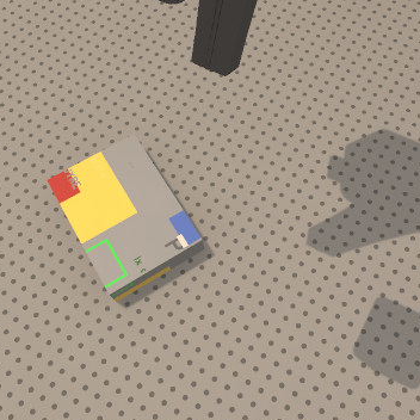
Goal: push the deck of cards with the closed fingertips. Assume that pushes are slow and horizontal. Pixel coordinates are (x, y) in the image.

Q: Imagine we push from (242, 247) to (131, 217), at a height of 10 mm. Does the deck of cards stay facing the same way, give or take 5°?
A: No
